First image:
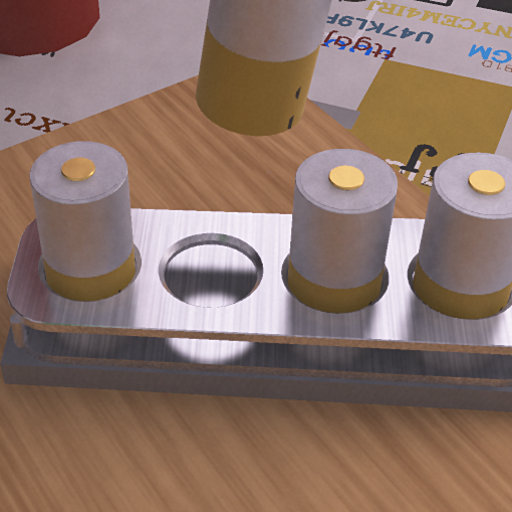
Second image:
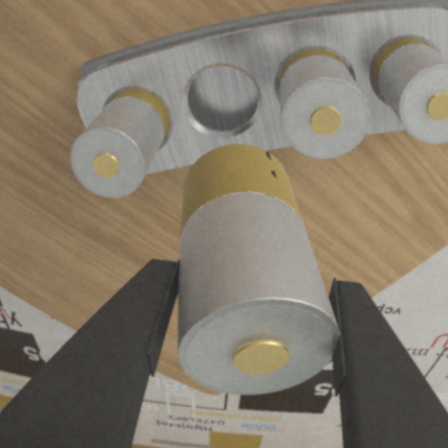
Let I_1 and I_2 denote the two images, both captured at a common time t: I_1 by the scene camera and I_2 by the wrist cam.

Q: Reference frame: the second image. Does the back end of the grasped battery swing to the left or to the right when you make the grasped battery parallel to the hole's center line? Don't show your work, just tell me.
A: Left
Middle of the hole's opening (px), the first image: [210, 268]
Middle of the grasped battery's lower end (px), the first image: [249, 101]
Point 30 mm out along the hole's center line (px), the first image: [210, 206]
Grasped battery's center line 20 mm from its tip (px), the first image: [260, 46]
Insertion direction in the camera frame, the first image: [0.05, 0.71, 0.70]
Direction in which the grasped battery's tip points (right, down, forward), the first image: [-0.09, 0.67, 0.74]
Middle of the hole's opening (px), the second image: [221, 101]
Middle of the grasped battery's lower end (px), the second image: [236, 191]
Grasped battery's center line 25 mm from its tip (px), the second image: [243, 242]
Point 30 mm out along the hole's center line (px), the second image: [213, 126]
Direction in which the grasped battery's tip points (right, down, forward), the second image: [-0.19, -0.63, 0.75]
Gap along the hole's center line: 0.077 m
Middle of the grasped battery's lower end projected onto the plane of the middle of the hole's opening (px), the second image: [249, 105]
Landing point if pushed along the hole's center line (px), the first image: [244, 279]
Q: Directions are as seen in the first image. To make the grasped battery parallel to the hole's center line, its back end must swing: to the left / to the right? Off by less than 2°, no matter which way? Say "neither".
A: Left
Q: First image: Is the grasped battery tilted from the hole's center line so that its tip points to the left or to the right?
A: Left
